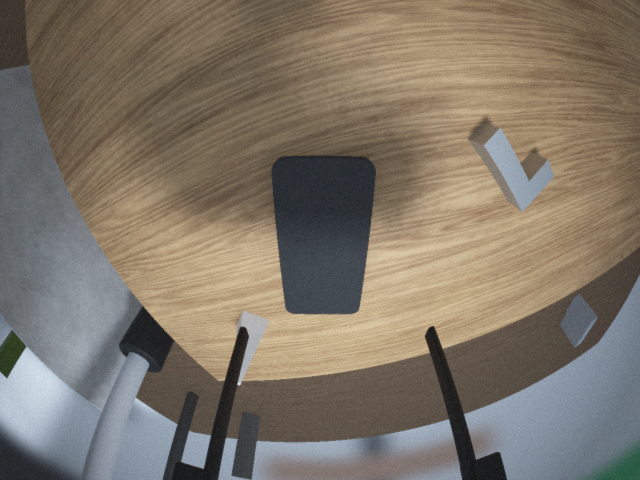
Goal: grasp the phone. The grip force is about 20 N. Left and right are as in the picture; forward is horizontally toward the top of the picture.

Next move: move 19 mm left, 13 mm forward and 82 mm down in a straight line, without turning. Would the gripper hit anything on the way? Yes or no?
No
